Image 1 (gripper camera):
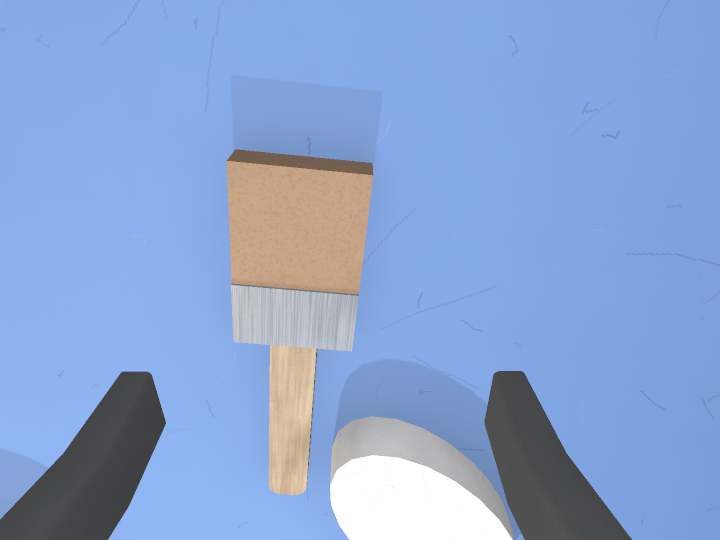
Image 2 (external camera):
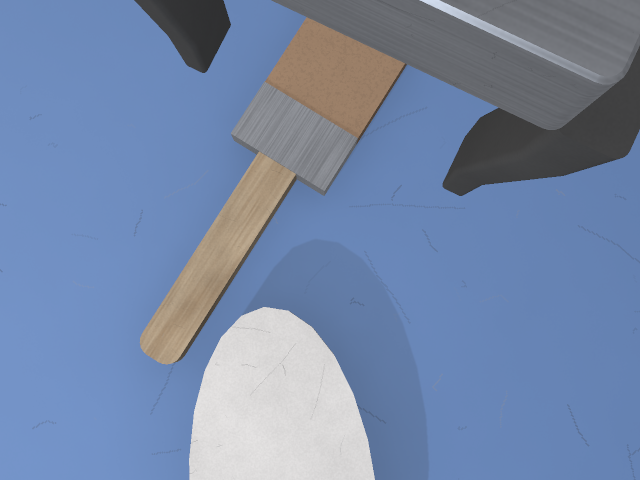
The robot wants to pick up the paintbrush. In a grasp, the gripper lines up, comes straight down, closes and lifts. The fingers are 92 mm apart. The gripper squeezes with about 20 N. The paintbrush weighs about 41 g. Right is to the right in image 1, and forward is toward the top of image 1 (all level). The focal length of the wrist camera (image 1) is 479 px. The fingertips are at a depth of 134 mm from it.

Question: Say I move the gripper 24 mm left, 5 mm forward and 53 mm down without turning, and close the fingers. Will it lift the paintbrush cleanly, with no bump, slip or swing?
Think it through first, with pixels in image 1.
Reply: Open fingertips: [142, 282] and [391, 282]
Their height above the table: 6 mm
Way in: clear.
The fingers overlap it by 7 mm from their tips.
Width at the pads: 44 mm
Once gripped, the pads press on it head-on.
Weight: about 41 g
Center of mass: [295, 327], 21 mm horizontally from the middle of where it's gripped
The pads can hold that.
Answer: Yes.
